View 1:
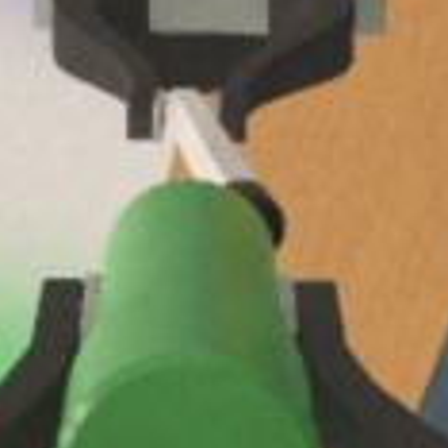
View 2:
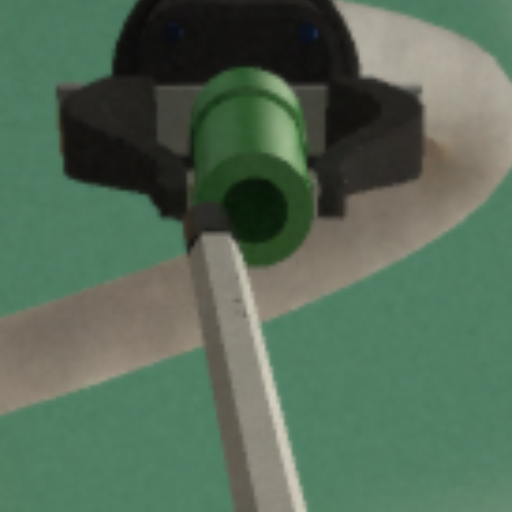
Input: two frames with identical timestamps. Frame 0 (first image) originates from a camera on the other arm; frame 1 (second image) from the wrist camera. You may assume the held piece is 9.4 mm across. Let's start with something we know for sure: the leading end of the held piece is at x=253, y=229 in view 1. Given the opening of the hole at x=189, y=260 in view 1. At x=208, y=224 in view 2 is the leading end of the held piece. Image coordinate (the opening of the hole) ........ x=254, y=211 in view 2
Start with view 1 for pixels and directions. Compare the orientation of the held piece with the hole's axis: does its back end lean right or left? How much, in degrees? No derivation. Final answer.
5° left
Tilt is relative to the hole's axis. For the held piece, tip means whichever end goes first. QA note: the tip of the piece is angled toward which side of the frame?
Right
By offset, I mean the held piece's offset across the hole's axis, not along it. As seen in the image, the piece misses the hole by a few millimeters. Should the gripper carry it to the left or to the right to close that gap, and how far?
To the left, 8.6 mm
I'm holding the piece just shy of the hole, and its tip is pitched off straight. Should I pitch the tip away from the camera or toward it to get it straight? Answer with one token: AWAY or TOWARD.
AWAY
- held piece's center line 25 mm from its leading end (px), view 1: x=233, y=194
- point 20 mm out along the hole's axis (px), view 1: x=190, y=214
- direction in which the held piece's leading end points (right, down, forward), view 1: [0.11, 0.25, -0.96]
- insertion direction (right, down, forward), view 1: [0.03, 0.34, -0.94]
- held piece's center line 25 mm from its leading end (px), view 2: x=221, y=285
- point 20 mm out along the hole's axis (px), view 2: x=257, y=245
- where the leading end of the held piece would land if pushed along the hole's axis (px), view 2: x=207, y=206
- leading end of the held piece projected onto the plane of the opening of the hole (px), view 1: x=256, y=254
